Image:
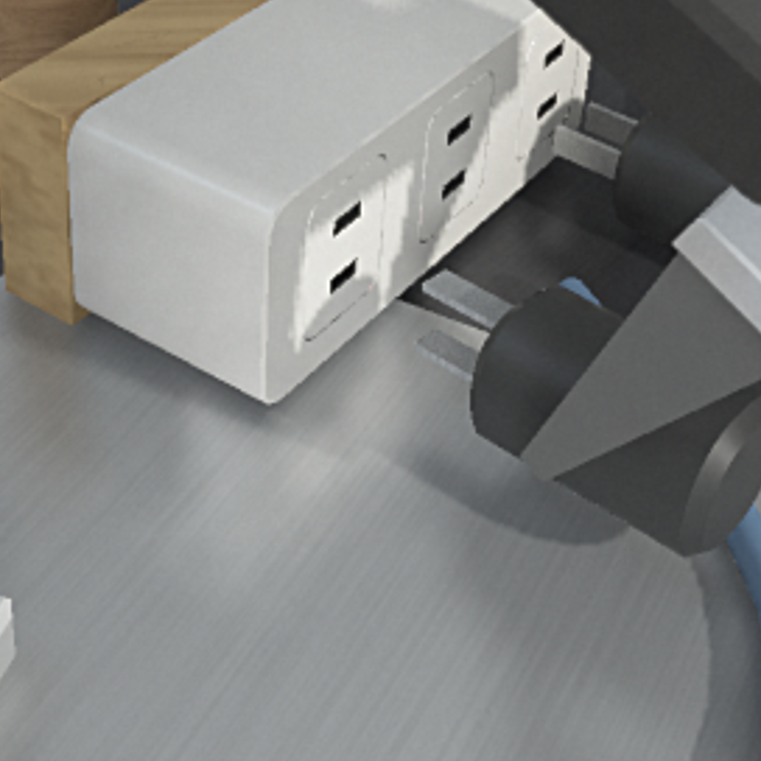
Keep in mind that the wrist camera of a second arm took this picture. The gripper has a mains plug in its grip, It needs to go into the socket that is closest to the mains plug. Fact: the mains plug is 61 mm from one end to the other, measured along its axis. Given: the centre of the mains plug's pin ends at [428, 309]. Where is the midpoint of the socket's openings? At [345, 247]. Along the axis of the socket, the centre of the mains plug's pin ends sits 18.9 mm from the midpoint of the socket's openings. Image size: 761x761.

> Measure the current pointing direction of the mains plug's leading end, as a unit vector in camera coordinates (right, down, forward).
[-0.75, -0.38, 0.55]
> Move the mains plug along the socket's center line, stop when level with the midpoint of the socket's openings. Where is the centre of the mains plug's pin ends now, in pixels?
[339, 267]
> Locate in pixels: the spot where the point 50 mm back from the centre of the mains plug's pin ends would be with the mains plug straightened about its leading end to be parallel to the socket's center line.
[692, 431]
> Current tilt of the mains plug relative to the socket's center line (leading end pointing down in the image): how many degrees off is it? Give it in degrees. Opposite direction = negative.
-4
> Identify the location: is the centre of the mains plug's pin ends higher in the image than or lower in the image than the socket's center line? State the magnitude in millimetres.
Lower, 3.7 mm
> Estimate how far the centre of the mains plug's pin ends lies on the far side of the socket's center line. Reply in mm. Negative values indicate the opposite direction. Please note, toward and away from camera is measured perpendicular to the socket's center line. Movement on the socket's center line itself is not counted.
+1.1
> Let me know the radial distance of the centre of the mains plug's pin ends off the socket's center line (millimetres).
3.9 mm
